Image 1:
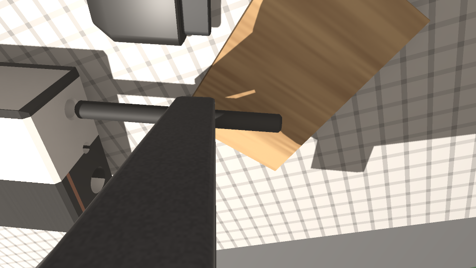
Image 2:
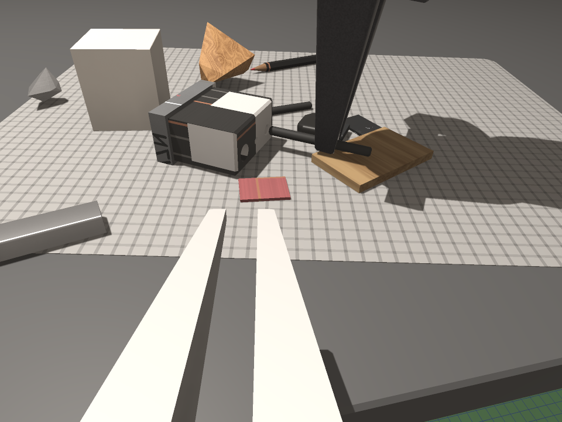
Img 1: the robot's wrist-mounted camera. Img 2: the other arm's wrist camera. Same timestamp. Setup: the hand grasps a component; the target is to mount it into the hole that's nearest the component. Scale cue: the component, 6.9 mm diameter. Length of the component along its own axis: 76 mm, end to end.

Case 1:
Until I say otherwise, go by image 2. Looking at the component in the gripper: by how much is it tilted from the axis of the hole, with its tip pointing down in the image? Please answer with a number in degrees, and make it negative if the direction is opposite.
0
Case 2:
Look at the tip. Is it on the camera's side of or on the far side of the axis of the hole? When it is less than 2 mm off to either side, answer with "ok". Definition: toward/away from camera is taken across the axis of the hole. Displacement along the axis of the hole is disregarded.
ok
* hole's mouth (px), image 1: (72, 108)
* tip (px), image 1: (78, 109)
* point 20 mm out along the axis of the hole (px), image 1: (123, 112)
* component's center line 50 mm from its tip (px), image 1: (210, 118)
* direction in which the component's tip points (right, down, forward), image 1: [-1.00, -0.07, 0.05]
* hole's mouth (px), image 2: (266, 129)
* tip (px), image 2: (270, 130)
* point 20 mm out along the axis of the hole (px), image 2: (291, 134)
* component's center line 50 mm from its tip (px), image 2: (334, 144)
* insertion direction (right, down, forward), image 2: [-0.93, -0.25, 0.27]
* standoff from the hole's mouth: 3 mm
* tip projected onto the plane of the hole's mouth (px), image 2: (266, 129)
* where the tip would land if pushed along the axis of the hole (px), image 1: (71, 108)
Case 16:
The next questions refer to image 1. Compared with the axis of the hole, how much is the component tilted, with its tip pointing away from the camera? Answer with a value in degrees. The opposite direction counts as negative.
0
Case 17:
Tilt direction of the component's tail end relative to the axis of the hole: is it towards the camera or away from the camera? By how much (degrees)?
0°
